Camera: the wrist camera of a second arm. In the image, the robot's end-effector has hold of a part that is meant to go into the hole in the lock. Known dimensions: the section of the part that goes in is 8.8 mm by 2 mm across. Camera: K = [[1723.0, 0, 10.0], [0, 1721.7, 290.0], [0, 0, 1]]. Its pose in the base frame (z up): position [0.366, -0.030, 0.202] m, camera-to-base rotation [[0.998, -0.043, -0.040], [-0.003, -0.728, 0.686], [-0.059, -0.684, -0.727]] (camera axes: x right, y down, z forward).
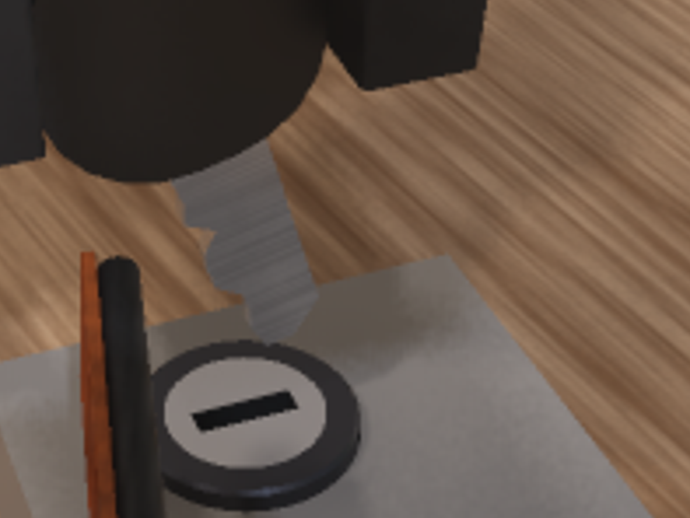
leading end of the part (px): (276, 333)
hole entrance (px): (244, 411)
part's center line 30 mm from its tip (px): (183, 74)
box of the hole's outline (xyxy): [190, 389, 299, 433]
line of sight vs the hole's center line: 47 degrees
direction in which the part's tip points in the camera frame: [0.34, 0.69, 0.63]
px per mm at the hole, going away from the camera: 7.4

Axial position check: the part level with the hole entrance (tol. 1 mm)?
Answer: no
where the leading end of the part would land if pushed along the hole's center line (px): (276, 400)

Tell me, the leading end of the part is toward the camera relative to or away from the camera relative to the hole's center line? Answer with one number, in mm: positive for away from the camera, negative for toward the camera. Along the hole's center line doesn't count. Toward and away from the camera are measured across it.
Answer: 1.5

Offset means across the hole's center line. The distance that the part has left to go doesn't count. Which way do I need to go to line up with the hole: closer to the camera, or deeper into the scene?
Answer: Closer to the camera.

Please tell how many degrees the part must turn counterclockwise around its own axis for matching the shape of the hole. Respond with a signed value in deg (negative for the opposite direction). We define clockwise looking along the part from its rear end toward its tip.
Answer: 2

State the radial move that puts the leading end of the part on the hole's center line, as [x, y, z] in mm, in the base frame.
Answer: [-3.1, -1.2, 0.1]

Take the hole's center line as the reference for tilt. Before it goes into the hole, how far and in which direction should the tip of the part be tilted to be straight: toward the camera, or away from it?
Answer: 5° toward the camera

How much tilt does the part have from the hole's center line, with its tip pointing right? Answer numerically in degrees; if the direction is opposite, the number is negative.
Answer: 14

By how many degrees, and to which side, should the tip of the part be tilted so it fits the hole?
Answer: 14° to the left
